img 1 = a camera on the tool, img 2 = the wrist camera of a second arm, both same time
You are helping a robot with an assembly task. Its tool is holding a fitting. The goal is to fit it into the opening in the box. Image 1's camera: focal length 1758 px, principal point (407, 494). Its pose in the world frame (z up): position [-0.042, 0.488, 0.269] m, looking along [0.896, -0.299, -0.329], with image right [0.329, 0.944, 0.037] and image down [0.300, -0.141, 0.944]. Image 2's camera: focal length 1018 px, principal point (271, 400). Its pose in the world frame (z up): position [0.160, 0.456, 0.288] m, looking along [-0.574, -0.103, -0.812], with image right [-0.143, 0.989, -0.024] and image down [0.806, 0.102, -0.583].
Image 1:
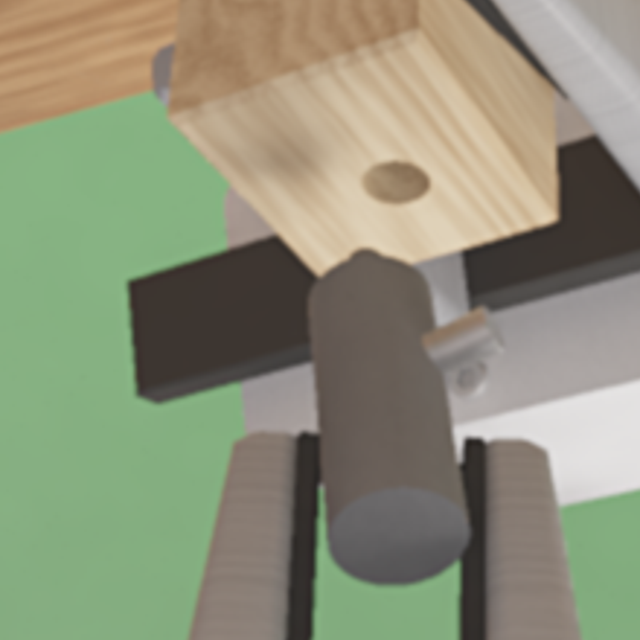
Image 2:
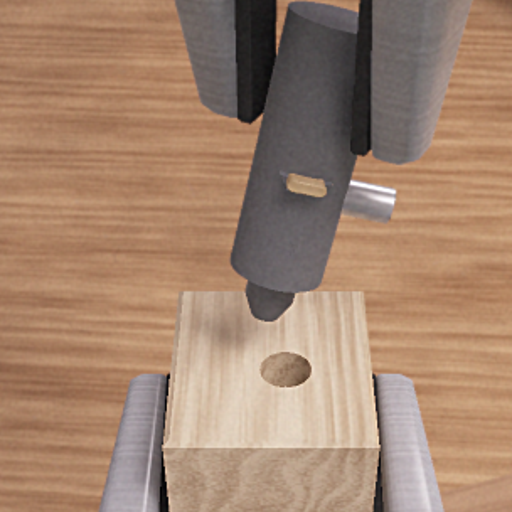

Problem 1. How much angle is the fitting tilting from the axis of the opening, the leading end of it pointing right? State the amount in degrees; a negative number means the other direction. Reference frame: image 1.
-6
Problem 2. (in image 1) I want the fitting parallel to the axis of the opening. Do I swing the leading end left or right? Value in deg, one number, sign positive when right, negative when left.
6
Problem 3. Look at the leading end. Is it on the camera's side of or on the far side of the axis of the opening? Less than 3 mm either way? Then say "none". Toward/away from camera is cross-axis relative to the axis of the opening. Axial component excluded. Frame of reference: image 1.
none
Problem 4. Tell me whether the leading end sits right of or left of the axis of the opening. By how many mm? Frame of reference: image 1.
Left, 2 mm
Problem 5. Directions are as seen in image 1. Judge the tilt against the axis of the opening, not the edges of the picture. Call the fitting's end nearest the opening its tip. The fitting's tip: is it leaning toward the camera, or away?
away
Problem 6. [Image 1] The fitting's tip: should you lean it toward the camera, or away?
toward
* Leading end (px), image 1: (365, 261)
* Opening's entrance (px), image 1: (396, 183)
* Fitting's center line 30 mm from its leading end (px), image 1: (394, 509)
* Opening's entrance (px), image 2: (285, 369)
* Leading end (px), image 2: (264, 314)
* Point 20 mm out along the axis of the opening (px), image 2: (287, 229)
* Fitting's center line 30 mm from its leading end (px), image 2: (332, 49)
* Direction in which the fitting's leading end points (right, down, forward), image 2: [-0.23, 0.82, 0.53]
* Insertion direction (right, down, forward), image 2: [0.00, 0.71, 0.70]
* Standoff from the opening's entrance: 8 mm
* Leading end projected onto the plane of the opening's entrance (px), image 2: (264, 366)
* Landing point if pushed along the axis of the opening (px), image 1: (368, 187)
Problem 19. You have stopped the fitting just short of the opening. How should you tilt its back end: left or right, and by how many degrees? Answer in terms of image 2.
Left, 13°
